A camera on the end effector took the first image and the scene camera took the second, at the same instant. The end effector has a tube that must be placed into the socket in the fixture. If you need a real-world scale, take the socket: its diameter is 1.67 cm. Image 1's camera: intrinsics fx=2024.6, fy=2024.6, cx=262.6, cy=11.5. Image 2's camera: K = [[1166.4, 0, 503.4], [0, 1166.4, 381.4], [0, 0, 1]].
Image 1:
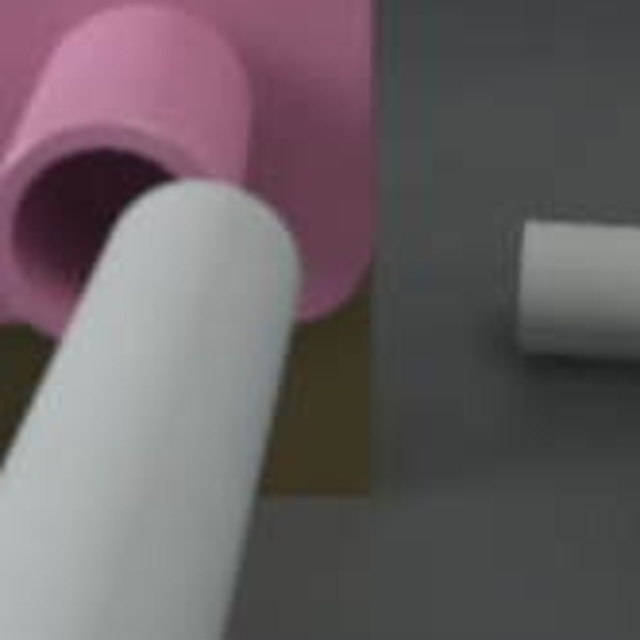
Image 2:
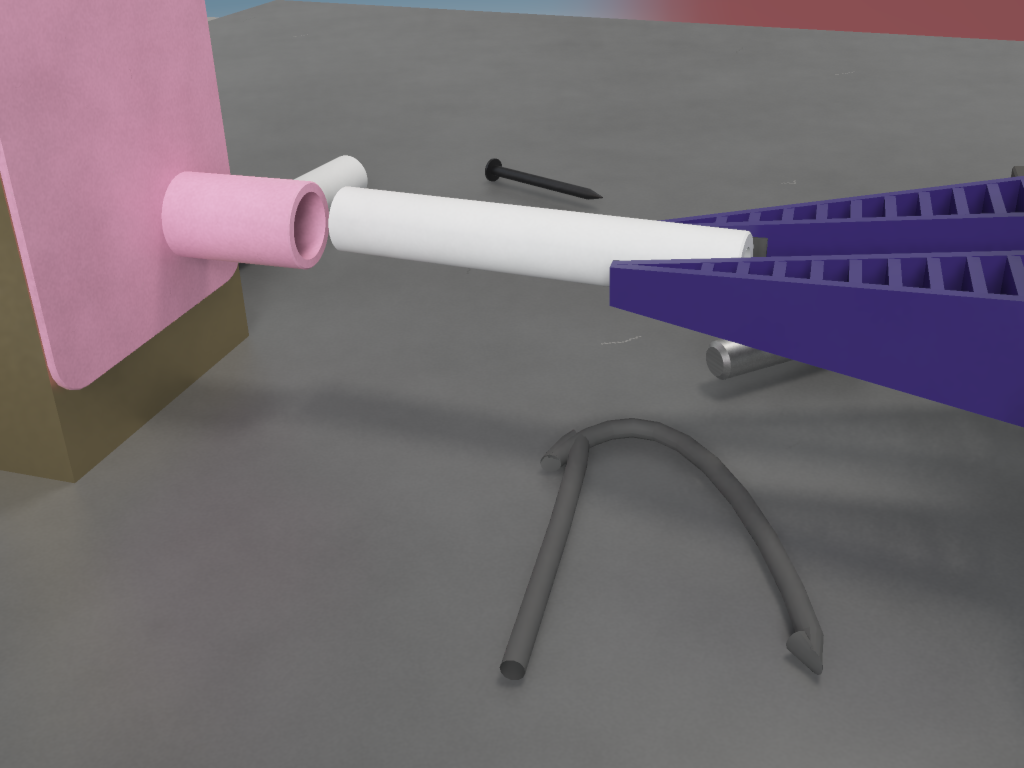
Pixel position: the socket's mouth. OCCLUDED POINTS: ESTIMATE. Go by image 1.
[107, 238]
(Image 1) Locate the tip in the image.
[203, 273]
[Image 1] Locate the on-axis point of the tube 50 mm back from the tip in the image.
[87, 610]
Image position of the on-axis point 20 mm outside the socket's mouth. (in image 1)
[78, 339]
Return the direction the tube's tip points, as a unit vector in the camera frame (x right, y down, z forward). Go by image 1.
[0.11, -0.28, 0.95]
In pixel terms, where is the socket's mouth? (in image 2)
[310, 225]
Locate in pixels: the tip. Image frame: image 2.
[345, 219]
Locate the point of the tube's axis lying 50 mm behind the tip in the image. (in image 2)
[529, 241]
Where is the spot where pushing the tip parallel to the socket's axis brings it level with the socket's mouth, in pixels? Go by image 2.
[325, 217]
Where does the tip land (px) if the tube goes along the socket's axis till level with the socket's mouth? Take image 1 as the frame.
[207, 247]
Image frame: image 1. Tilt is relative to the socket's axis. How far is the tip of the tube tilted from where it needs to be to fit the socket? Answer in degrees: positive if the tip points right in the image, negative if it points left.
+4°
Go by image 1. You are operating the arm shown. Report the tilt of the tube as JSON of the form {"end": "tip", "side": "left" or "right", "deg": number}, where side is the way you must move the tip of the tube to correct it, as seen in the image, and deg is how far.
{"end": "tip", "side": "left", "deg": 4}
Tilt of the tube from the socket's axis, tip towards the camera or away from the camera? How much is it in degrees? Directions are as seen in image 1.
towards, 1 degree
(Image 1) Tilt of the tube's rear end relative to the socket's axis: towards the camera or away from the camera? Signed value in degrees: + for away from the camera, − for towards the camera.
1
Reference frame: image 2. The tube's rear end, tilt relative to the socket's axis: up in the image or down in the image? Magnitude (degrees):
down, 2 degrees
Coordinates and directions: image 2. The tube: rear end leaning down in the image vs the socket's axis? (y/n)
yes
